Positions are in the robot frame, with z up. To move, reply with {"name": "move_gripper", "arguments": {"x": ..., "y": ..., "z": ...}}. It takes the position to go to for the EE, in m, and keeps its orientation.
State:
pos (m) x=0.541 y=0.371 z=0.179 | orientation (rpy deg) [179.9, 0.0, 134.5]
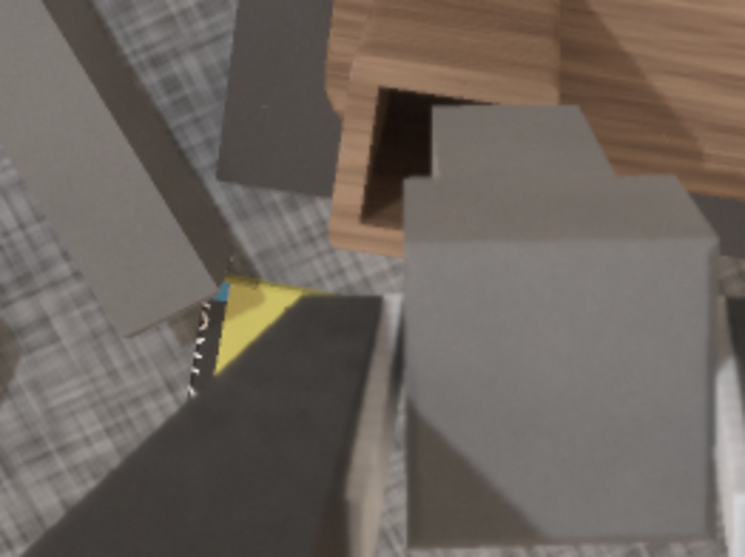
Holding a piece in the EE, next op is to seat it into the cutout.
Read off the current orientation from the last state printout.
[179.9, 0.0, 134.5]
